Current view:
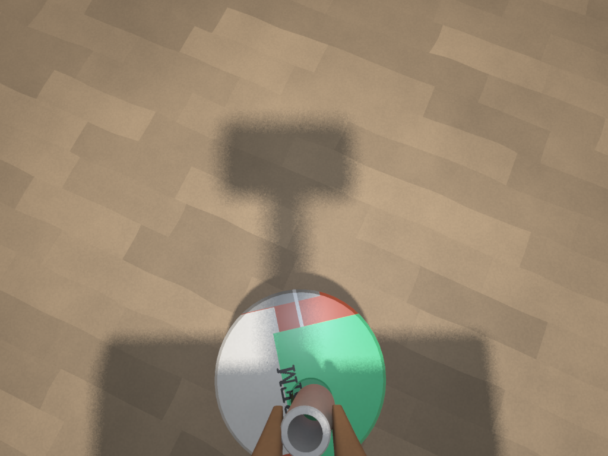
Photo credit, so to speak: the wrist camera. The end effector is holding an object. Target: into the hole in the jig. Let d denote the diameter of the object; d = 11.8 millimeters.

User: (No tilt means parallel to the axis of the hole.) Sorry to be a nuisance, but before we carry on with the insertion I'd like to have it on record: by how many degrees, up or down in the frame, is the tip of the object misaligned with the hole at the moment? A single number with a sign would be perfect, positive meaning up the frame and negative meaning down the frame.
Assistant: +3°
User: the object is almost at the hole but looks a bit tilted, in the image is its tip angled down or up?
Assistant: its tip is angled up.
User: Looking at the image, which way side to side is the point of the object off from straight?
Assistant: Right
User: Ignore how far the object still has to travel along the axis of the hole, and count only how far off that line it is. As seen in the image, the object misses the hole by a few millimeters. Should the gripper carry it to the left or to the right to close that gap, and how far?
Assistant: To the left, 1.0 mm
